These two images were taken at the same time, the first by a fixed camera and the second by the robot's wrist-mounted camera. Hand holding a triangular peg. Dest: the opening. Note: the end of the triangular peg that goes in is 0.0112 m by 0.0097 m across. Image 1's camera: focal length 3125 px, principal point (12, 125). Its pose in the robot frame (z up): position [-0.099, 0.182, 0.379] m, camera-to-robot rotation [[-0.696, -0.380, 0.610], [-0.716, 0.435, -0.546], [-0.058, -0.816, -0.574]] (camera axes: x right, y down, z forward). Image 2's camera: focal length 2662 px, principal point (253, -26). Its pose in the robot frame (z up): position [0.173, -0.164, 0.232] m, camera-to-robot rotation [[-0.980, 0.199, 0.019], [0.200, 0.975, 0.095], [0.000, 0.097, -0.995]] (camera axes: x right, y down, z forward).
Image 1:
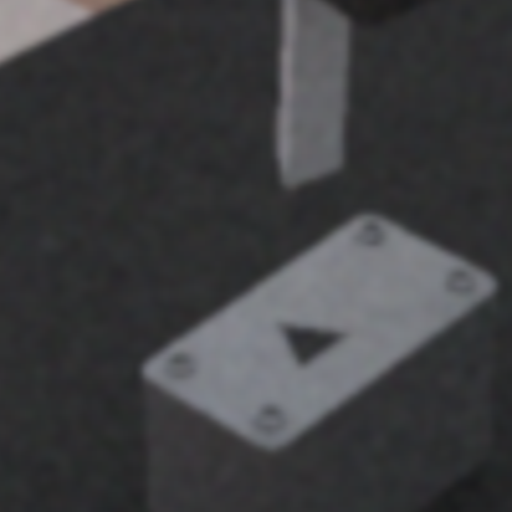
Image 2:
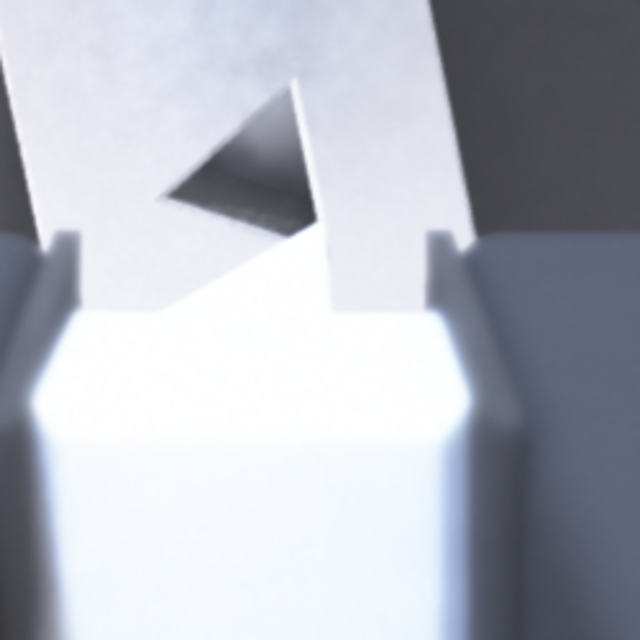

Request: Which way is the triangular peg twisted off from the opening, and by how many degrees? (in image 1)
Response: Clockwise, 12°
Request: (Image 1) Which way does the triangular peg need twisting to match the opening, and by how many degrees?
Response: Counterclockwise, 12°
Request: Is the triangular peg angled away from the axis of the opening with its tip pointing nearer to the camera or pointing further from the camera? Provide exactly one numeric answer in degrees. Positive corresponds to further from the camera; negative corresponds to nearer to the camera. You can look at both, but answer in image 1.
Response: -3
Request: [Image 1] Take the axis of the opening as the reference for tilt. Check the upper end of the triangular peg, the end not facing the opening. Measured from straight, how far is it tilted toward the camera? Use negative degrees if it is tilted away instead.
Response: -3°
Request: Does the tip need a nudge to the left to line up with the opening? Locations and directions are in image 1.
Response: No
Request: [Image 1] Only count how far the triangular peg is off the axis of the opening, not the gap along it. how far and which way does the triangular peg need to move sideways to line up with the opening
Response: 1.2 mm right
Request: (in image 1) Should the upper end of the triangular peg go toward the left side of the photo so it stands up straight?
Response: Yes
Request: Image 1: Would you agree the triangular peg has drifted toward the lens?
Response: Yes
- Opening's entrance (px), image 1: (310, 339)
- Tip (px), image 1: (302, 170)
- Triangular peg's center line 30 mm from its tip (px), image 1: (309, 13)
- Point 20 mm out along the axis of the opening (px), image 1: (309, 246)
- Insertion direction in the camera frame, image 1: [0.06, 0.82, 0.57]
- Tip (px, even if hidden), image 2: (266, 314)
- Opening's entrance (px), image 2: (260, 179)
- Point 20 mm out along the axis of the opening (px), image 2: (260, 231)
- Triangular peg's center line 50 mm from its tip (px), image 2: (255, 506)
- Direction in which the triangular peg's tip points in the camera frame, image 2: [0.01, -0.03, 1.00]
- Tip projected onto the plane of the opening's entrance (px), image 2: (264, 202)
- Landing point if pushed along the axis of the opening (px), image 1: (303, 344)
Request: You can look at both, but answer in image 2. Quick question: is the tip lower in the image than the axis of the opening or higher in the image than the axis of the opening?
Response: Lower
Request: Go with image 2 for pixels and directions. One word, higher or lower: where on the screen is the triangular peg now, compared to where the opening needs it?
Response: lower
